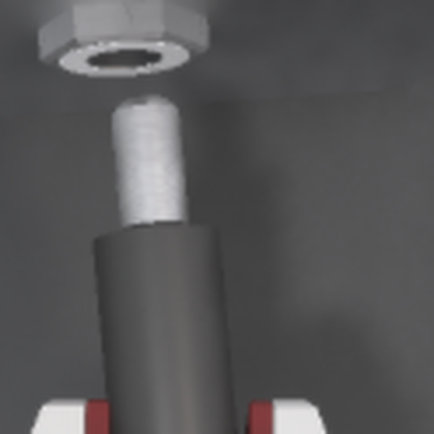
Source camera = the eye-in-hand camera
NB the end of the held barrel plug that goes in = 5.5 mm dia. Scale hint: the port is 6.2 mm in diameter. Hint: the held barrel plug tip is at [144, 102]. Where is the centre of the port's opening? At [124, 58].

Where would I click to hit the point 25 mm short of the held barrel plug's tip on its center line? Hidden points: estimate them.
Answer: [171, 408]
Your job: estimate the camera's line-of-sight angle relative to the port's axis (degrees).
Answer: 76 deg
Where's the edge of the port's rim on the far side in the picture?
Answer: [125, 68]
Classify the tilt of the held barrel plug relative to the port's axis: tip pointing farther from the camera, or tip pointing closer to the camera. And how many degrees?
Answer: farther, 2 deg
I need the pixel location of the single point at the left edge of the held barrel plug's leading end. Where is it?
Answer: [120, 104]
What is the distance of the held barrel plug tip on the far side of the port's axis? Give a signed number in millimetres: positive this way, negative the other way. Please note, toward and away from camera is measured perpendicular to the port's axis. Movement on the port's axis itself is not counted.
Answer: 3.6
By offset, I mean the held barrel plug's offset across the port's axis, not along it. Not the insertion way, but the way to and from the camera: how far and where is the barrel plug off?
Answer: 3.6 mm too far from the camera
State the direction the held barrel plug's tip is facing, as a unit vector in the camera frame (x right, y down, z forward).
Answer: [-0.09, -1.00, 0.00]
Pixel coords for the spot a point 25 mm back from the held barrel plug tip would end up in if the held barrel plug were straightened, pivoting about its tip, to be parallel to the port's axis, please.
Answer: [164, 409]
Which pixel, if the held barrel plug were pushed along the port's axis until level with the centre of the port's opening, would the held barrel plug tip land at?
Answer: [142, 69]
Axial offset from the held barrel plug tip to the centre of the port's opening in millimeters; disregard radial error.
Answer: 2.7 mm
